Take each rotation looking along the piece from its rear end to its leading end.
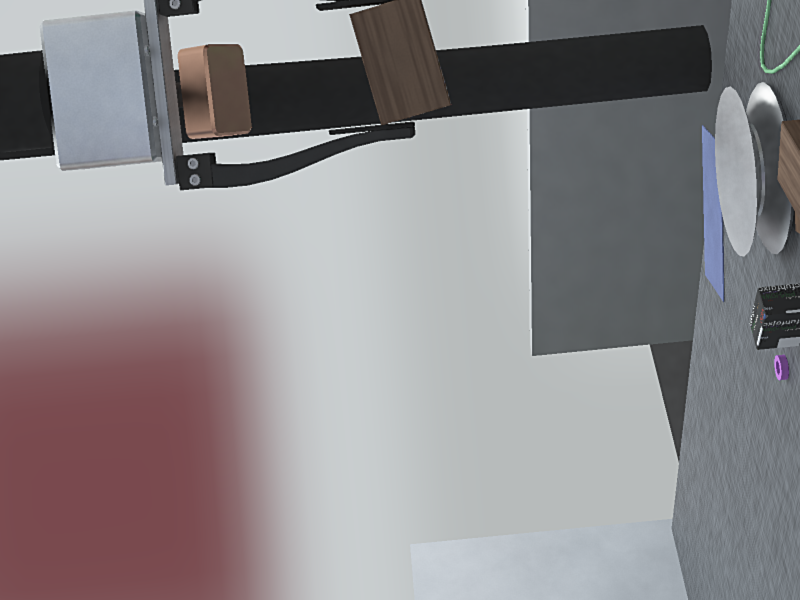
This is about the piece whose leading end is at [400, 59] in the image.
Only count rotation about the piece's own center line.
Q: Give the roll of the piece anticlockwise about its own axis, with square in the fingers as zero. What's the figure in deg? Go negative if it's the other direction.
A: -11
